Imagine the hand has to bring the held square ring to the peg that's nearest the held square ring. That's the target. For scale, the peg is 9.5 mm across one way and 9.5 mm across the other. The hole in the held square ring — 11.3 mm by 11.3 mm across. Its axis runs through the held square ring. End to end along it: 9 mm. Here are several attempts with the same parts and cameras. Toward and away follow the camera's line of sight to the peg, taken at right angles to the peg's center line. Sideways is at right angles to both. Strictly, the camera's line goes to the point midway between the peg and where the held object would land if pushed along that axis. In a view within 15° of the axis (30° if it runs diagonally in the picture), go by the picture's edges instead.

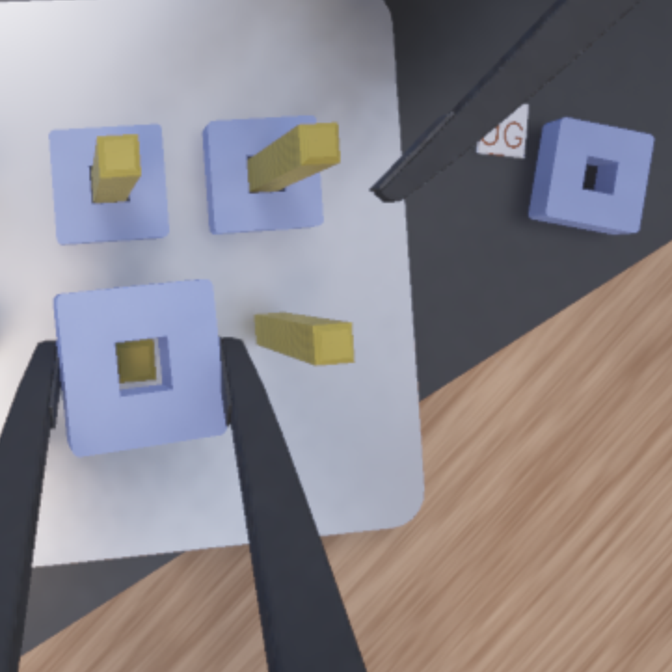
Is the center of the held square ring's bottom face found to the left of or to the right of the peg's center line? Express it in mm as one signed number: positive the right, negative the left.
0

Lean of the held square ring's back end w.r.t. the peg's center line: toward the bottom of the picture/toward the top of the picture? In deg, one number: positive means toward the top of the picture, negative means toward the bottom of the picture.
1

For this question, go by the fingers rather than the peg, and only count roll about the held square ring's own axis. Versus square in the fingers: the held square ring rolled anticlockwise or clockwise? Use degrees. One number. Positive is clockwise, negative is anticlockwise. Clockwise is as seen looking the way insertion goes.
-5

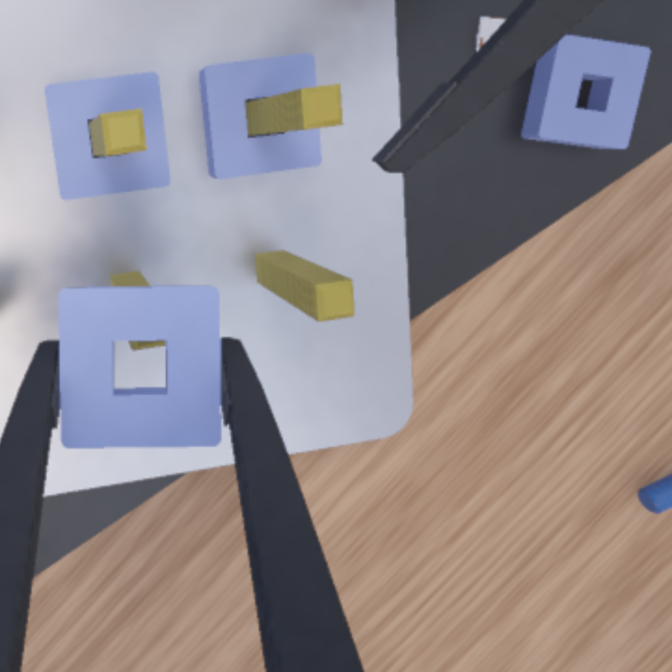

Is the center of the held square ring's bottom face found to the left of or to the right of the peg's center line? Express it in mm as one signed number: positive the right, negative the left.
-5

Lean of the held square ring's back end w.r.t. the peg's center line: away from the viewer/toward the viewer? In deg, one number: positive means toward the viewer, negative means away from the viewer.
12

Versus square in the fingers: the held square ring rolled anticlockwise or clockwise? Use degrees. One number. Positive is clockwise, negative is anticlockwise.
0
